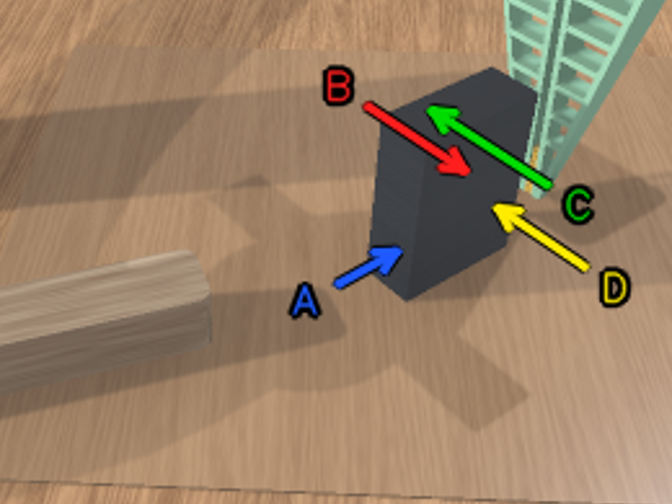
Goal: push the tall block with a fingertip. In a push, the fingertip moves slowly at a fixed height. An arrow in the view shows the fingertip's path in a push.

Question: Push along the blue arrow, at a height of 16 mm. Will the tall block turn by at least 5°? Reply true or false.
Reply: false
